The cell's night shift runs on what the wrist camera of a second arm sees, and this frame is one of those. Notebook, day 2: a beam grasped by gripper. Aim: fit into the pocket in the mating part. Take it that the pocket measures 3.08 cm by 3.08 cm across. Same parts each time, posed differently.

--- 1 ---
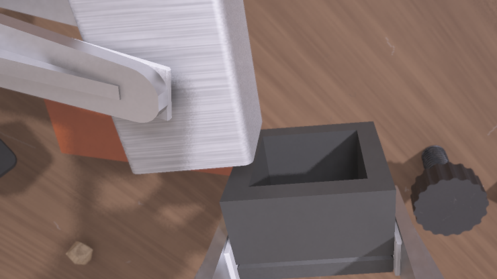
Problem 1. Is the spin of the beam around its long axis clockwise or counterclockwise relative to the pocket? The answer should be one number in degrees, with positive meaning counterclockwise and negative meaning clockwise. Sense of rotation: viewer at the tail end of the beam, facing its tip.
2
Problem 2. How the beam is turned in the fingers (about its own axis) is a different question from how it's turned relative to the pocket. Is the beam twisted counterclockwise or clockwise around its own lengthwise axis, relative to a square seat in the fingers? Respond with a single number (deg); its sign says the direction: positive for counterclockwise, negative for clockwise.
15
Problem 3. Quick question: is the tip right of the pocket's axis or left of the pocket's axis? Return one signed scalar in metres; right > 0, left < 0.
-0.028
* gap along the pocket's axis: 0.007 m

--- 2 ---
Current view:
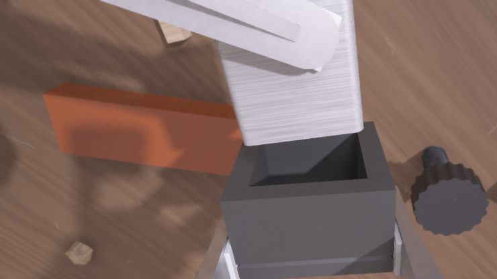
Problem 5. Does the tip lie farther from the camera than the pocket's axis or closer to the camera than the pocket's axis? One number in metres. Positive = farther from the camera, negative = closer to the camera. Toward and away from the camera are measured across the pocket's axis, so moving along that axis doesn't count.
0.000
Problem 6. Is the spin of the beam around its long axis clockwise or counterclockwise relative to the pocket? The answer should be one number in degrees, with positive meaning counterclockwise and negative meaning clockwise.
-1
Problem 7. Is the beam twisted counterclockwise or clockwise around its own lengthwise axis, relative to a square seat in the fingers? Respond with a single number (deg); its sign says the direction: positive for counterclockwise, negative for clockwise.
-11
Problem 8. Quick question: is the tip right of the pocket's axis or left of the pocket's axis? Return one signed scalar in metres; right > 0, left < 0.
0.000
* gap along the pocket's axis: 0.012 m

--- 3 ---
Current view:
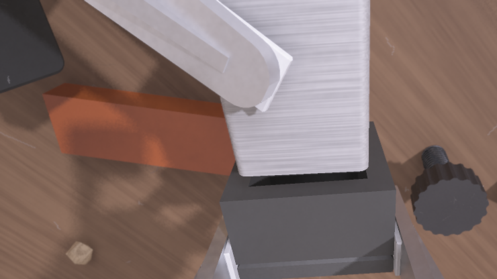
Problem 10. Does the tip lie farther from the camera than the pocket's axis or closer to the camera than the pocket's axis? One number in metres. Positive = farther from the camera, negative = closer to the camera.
-0.010
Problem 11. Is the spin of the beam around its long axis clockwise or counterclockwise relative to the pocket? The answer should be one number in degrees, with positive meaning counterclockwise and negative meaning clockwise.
-2
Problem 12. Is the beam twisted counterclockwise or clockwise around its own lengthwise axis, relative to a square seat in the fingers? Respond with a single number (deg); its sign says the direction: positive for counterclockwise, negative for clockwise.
22
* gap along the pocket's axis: 0.009 m

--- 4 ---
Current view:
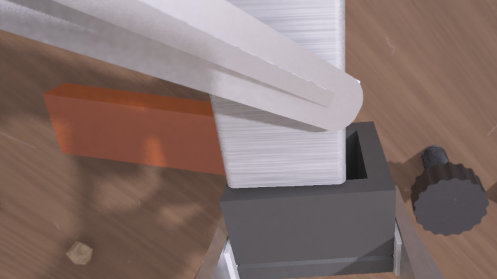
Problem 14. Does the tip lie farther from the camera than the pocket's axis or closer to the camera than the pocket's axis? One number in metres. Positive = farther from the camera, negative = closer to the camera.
-0.003
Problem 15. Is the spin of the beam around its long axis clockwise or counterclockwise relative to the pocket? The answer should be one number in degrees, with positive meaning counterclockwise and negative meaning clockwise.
0
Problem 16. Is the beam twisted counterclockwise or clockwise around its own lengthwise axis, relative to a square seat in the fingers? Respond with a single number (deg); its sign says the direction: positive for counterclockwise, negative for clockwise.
-29
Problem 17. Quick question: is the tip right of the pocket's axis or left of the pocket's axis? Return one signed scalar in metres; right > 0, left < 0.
-0.005
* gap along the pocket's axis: 0.001 m
